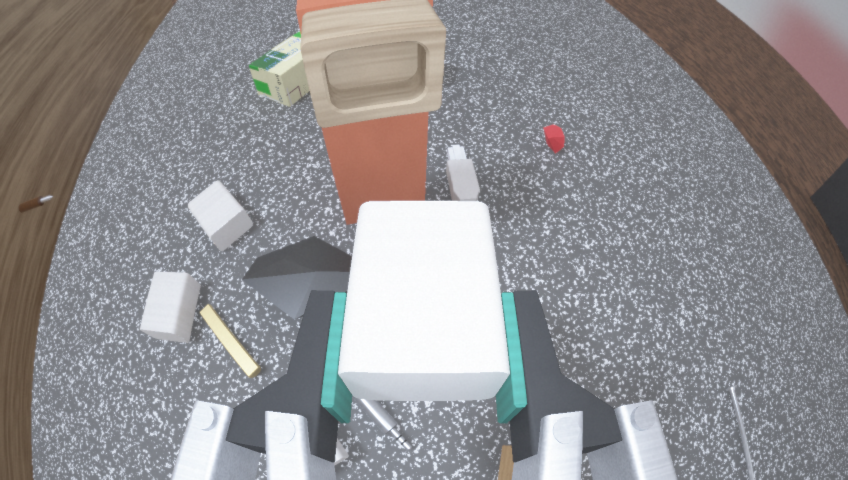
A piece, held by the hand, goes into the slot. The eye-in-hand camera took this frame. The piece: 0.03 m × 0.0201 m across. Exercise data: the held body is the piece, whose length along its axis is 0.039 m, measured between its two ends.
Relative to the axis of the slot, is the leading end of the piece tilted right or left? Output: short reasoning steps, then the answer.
Leading end at (424, 229)
30 mm back along its center line: (424, 344)
If it were straight, that would be at (456, 346)
The difference has a component of 29.8 px left
At about 4.88 px/mm, that's 29.8 / 4.88 = 6.1 mm
Its back end leans asin(6.1 / 30) = 12° that way, so its leading end points right
Final answer: right

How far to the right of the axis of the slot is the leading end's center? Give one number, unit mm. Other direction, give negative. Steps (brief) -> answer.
Leading end at (424, 229), slot at (377, 78)
Gap along the axis ≈ 65.7 mm
Pushed straight in, it lands at (382, 78)
Its miss has a component of 4.9 px right
Scale that way ≈ 2.81 px/mm
Offset = 4.9 / 2.81 = 1.7 mm
Final answer: 1.7

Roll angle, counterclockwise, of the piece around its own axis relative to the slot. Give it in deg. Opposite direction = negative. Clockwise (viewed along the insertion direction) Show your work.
Across its leading end, its midline runs from (363, 229) to (484, 229)
Matched to the slot, that would run from (363, 229) to (484, 229)
So it's rolled about 0°
Final answer: 0

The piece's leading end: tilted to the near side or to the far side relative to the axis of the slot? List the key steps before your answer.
If it were straight, the piece would be seen about 59° from end-on
It's seen about 50° from end-on
Its back end leans 59 - 50 = 9° to the near side, so its leading end points to the far side
Final answer: far side
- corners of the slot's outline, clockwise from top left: (321, 55), (427, 41), (425, 99), (332, 113)
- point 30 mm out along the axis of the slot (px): (391, 132)
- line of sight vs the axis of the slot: 34°
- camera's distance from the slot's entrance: 13.7 cm
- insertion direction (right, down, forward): [-0.23, -0.84, 0.50]
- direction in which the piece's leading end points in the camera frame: [0.00, -0.78, 0.63]
